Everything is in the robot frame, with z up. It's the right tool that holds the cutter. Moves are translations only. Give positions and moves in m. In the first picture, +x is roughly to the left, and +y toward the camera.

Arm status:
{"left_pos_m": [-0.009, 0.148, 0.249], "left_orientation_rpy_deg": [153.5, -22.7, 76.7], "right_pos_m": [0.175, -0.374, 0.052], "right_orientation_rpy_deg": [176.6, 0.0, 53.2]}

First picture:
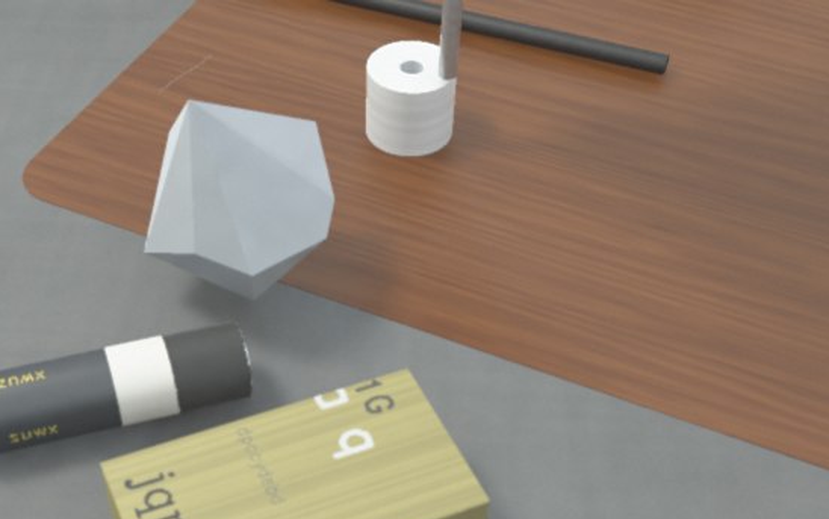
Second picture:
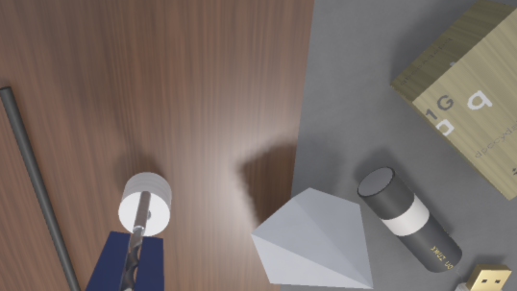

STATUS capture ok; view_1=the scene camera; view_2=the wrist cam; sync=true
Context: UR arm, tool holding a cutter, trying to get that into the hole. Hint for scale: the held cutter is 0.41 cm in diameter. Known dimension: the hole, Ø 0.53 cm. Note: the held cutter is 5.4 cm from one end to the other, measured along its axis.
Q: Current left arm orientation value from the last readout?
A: [153.5, -22.7, 76.7]
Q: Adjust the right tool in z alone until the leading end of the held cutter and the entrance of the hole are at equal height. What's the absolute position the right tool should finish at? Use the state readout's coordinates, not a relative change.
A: [0.175, -0.374, 0.051]
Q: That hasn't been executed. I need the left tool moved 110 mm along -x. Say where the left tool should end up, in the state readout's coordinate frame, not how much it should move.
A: [-0.119, 0.148, 0.249]
